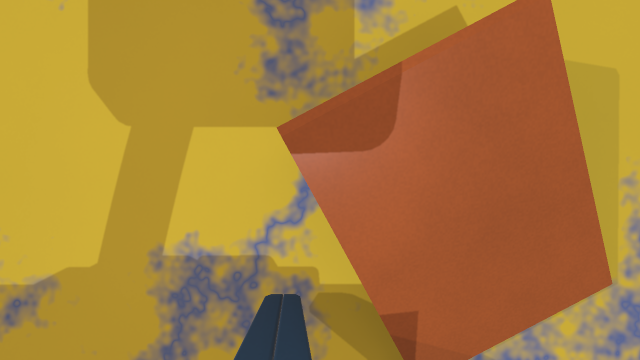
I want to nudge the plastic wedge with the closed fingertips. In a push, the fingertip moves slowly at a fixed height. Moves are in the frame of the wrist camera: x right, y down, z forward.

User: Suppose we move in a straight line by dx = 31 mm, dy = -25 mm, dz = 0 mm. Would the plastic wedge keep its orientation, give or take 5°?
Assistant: Yes
